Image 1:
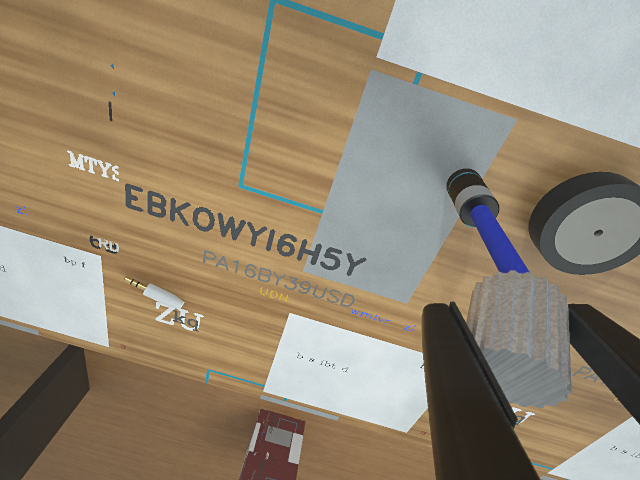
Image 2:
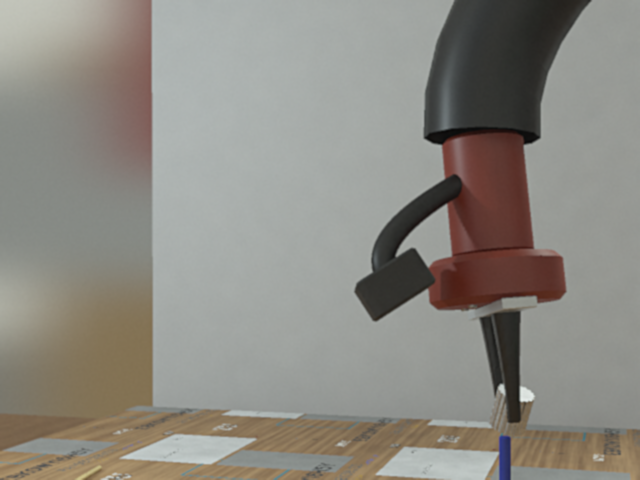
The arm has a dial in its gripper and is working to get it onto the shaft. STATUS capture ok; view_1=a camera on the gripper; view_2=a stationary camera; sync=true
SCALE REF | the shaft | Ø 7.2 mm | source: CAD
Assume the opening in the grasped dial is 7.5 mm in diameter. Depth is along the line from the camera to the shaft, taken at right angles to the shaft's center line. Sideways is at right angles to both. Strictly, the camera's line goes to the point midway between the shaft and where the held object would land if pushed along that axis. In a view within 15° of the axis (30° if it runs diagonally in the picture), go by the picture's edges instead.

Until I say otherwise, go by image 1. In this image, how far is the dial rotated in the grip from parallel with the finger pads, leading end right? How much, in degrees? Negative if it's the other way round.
+25

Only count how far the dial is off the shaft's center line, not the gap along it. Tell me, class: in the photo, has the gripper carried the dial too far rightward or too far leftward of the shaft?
It has carried it too far leftward.

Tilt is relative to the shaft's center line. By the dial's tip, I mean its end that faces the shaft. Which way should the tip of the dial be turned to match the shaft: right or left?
Left
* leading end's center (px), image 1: (517, 300)
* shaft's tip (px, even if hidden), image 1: (520, 284)
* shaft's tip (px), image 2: (504, 436)
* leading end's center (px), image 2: (506, 426)
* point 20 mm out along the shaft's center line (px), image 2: (504, 403)
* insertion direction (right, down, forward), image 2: [0.00, 1.00, -0.01]
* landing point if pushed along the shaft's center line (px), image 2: (506, 437)
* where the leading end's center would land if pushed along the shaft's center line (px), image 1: (508, 285)

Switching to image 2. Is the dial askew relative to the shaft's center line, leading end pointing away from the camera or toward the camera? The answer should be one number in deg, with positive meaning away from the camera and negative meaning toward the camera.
+17
